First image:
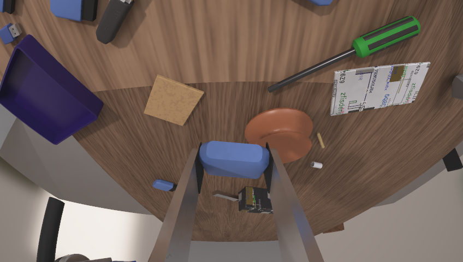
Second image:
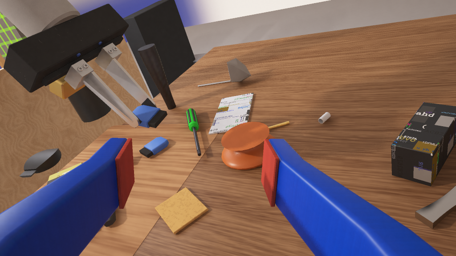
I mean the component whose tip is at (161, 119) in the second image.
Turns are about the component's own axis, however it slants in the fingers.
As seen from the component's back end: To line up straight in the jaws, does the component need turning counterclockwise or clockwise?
counterclockwise
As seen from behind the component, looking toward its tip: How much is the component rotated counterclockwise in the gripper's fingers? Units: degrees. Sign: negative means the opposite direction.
-5
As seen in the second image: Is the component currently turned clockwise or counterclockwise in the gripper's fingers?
counterclockwise
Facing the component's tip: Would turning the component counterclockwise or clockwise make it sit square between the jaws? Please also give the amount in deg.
clockwise, 5 deg
